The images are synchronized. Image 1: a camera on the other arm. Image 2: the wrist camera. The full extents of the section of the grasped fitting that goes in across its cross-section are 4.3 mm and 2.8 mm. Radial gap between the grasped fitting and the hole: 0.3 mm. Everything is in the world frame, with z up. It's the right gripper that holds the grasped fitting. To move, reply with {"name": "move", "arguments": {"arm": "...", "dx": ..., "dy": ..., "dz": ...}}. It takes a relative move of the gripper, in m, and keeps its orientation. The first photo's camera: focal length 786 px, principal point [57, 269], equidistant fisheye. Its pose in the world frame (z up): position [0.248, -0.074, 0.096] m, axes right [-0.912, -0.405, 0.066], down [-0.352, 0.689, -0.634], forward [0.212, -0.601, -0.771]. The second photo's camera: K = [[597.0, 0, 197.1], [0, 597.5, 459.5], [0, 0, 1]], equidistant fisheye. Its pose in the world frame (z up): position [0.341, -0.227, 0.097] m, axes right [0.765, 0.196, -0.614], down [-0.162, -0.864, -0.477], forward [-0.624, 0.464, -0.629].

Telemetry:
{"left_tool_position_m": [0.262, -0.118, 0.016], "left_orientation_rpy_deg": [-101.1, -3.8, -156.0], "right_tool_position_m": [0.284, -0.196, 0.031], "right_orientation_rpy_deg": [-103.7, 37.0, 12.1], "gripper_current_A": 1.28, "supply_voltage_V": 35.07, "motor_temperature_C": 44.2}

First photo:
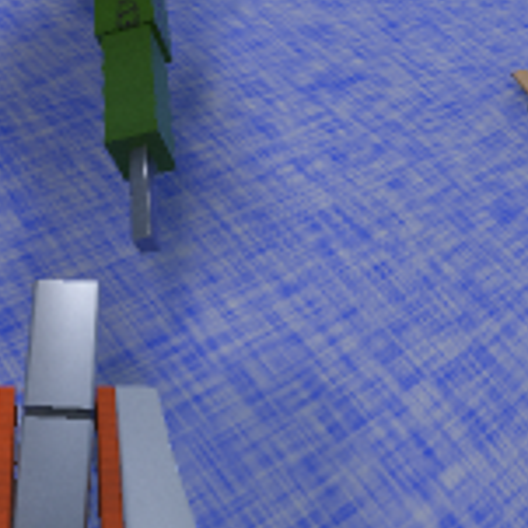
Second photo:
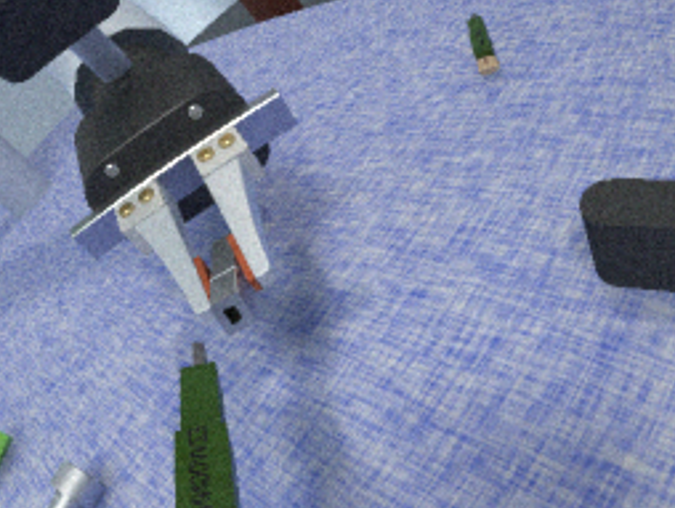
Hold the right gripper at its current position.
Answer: {"name": "move", "arguments": {"arm": "right", "dx": 0.000, "dy": 0.000, "dz": 0.000}}

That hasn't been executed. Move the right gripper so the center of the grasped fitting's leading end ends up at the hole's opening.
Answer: {"name": "move", "arguments": {"arm": "right", "dx": 0.006, "dy": 0.011, "dz": -0.002}}
